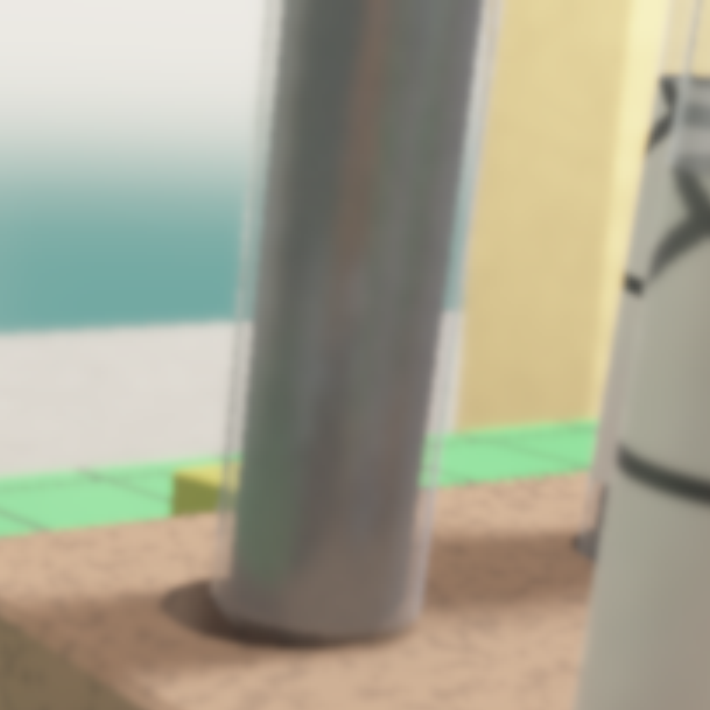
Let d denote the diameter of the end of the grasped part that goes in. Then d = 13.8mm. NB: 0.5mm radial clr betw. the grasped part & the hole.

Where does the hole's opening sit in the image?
[271, 611]
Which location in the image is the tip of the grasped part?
[314, 612]
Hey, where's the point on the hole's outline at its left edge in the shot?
[160, 599]
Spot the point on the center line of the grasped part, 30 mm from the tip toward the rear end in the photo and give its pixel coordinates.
[367, 140]
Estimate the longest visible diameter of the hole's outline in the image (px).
222 px
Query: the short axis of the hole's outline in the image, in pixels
72 px
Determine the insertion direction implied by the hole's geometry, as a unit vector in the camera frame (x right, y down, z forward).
[-0.09, 0.90, 0.42]
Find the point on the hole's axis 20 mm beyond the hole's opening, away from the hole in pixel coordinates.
[303, 307]
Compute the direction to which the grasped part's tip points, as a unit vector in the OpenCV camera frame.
[-0.08, 0.90, 0.43]
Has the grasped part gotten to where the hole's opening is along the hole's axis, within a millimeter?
yes
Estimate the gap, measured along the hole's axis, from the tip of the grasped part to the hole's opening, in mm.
0.2 mm
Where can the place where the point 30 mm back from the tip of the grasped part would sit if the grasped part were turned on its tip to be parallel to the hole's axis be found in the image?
[368, 140]
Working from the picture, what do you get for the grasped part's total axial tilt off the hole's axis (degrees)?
0°
